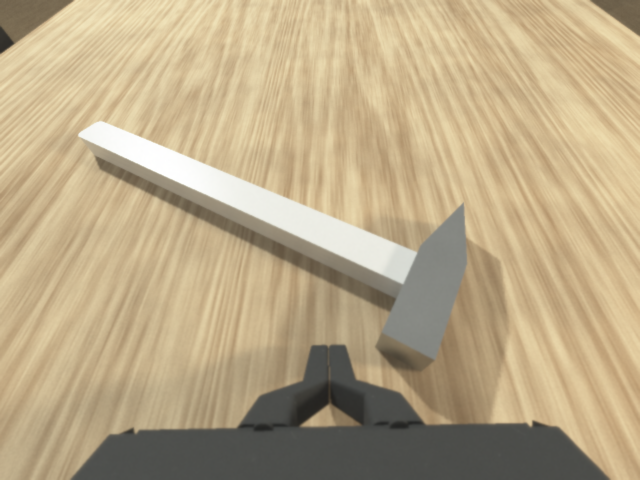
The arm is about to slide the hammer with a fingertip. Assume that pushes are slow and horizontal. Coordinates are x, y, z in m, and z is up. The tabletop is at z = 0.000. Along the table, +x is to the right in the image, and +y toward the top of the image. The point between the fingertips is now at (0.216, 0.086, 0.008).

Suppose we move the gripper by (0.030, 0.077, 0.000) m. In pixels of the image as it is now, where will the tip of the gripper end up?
(378, 215)

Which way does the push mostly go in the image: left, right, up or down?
up

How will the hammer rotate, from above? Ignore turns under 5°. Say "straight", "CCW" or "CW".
CW
